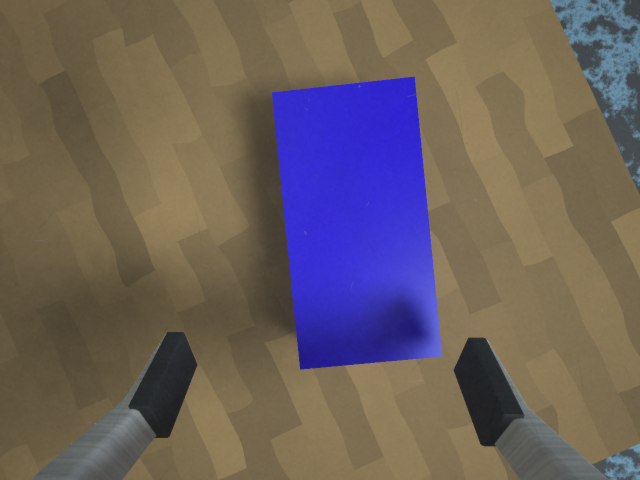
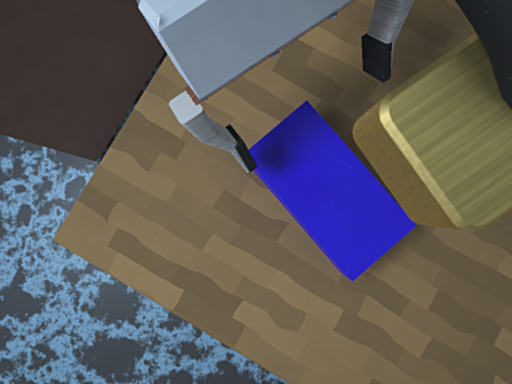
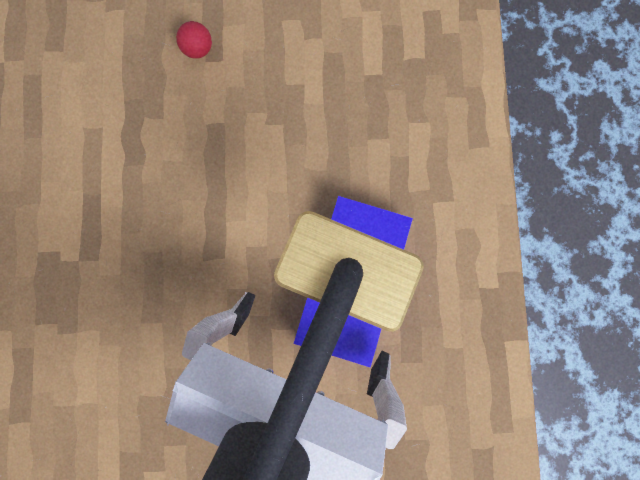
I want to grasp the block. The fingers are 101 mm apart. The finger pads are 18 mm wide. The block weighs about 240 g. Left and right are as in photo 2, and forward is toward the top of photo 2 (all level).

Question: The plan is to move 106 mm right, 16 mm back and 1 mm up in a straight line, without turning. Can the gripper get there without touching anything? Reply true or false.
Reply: true
